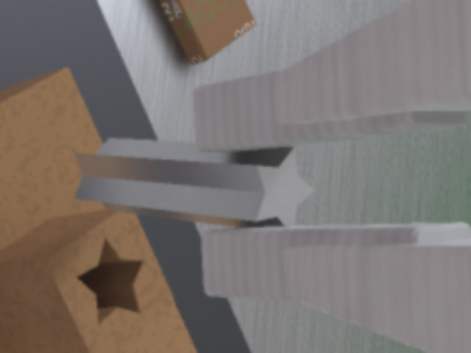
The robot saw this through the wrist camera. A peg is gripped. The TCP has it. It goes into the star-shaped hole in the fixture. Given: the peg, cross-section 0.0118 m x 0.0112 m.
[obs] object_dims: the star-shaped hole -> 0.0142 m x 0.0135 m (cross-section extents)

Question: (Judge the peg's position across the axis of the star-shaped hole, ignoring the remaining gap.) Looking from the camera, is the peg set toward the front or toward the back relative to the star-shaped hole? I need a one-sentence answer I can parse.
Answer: It is set toward the front.
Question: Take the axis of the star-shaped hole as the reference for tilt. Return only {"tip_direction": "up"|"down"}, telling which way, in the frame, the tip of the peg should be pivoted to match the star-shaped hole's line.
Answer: {"tip_direction": "down"}
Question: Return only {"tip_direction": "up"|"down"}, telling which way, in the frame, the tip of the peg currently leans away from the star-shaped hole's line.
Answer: {"tip_direction": "up"}
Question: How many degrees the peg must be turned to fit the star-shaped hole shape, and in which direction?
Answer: 24° counterclockwise
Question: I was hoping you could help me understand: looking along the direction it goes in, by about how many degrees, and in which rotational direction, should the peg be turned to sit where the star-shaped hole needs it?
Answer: 24° counterclockwise
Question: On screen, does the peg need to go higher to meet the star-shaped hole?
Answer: No
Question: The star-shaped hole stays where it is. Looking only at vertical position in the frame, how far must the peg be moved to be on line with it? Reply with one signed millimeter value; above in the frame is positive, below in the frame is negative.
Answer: -17.7 mm
